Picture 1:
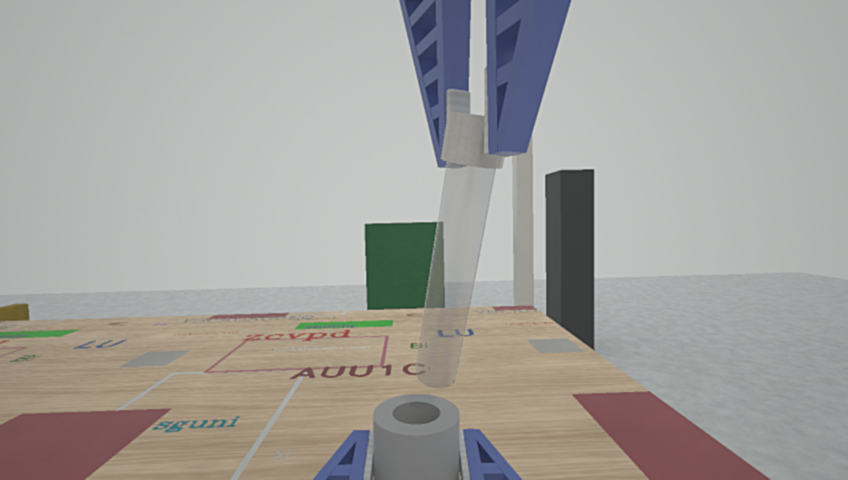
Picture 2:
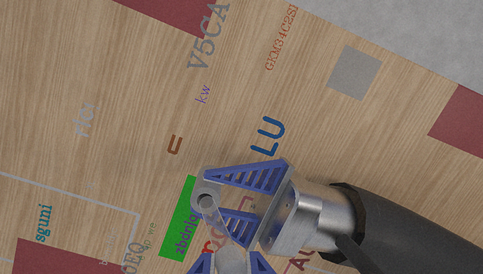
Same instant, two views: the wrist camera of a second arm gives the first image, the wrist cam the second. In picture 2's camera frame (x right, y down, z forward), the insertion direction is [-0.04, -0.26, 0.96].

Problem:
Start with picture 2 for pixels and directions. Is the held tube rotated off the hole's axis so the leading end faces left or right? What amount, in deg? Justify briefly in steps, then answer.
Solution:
Leading end at (206, 202)
50 mm back along its center line: (225, 250)
If it were straight, that would be at (197, 257)
The difference has a component of 26.3 px right
At about 2.02 px/mm, that's 26.3 / 2.02 = 13.0 mm
Its rear end leans asin(13.0 / 50) = 15° that way, so its leading end points left
Answer: 15° left
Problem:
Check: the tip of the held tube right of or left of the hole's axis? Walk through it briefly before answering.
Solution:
Leading end at (206, 202), hole at (205, 200)
Gap along the axis ≈ 9.6 mm
Pushed straight in, it lands at (207, 195)
Its miss has a component of 1.6 px right
Scale that way ≈ 1.36 px/mm
Offset = 1.6 / 1.36 = 1.2 mm
Answer: Right
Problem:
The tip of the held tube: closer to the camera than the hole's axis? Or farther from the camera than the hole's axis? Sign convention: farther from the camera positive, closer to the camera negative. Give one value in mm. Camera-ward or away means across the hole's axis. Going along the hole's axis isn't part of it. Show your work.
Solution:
Picture 2: leading end at (206, 202), hole at (205, 200)
Picture 1: leading end at (435, 376), hole at (416, 412)
Let g be the gap along the axis, d the offset away from picture 2's camera, and s the offset to the right in picture 2
s ≈ 1.2 mm
In picture 2 it looks 0.9 mm out along the axis: 0.52 g + 0.86 d - 0.01 s = 0.9
In picture 1 it looks 8.5 mm out along the axis: 0.9 g - 0.09 d - 0.43 s = 8.5
Solving: g = 9.5 mm, d = -4.7 mm
Answer: -4.7
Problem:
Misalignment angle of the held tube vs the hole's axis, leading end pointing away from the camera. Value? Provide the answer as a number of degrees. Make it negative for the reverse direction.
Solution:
5
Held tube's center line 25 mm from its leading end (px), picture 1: (450, 286)
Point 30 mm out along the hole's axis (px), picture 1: (415, 297)
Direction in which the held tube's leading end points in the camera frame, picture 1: [-0.13, 0.95, 0.29]
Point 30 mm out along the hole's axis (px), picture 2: (200, 226)
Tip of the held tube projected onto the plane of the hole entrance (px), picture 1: (435, 412)
